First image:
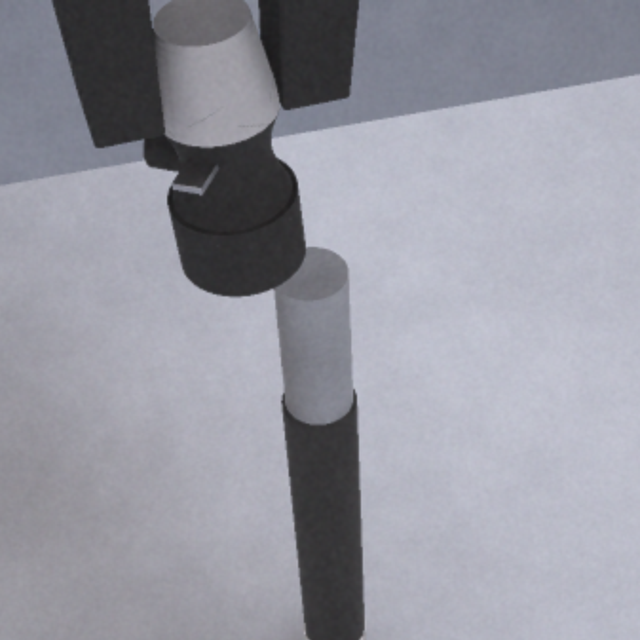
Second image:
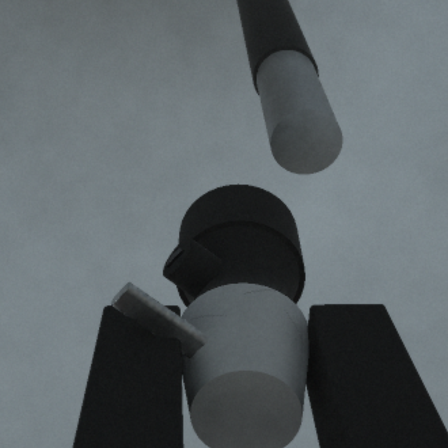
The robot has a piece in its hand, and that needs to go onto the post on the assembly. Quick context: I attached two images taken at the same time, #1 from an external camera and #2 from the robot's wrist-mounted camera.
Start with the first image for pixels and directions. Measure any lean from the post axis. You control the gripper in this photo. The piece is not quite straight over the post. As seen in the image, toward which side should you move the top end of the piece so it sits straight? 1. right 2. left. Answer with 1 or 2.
1
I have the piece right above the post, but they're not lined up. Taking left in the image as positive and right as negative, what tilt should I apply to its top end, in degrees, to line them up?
-2°
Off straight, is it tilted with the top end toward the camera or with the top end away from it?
Top away
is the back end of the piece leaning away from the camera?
yes
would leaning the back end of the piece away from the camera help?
no
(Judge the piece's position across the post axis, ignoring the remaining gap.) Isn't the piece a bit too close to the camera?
Yes
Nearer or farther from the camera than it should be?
nearer
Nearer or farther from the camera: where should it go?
farther
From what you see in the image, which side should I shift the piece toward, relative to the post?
The right
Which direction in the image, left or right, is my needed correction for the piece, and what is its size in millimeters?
Right, 9.6 mm
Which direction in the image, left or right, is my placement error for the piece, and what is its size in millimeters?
Left, 9.6 mm
